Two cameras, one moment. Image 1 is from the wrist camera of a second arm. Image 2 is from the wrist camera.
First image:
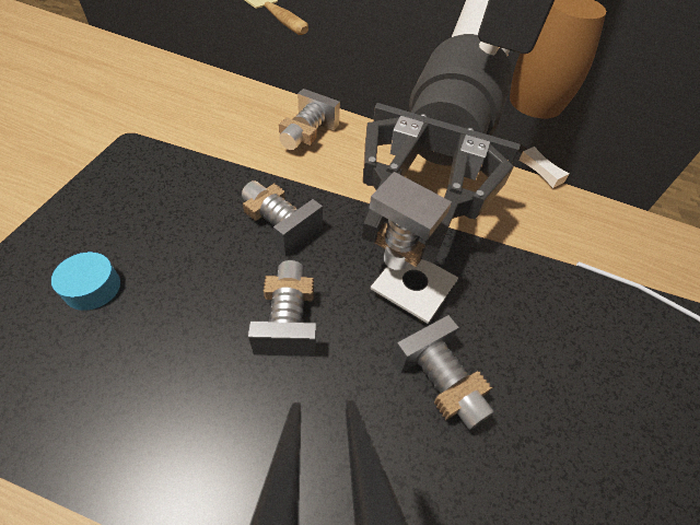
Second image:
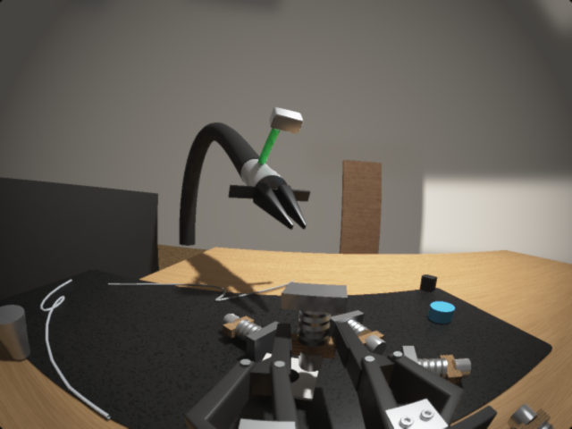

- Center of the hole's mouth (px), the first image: (415,280)
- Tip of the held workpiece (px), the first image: (396,259)
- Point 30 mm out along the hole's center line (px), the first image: (423,251)
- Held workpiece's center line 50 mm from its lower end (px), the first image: (409,207)
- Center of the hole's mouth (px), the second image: (287,375)
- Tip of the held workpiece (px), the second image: (310,365)
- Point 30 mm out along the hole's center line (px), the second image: (289,342)
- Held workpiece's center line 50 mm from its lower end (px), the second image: (315,299)
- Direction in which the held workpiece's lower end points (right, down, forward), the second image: [-0.02, 1.00, -0.02]
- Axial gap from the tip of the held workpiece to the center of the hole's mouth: 0.0121 m
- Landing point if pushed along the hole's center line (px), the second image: (309,377)
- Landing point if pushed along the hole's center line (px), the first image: (393,270)
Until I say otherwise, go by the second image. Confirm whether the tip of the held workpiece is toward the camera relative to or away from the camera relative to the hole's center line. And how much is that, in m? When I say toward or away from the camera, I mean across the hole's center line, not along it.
Toward, 0.0004 m
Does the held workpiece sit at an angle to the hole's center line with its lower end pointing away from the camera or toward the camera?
Toward
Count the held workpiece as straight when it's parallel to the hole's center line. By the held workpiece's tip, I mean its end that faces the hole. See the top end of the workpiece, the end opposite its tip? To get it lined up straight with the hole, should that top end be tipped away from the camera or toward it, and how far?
Toward the camera, 2 degrees.
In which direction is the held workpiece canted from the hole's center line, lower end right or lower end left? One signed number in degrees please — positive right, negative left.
1
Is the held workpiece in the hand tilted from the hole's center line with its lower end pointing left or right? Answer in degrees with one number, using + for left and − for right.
-1
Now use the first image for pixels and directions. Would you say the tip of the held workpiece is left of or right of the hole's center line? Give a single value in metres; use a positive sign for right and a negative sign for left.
-0.0152
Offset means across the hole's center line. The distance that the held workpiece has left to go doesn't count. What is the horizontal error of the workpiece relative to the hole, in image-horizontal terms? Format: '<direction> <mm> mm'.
left 15.2 mm
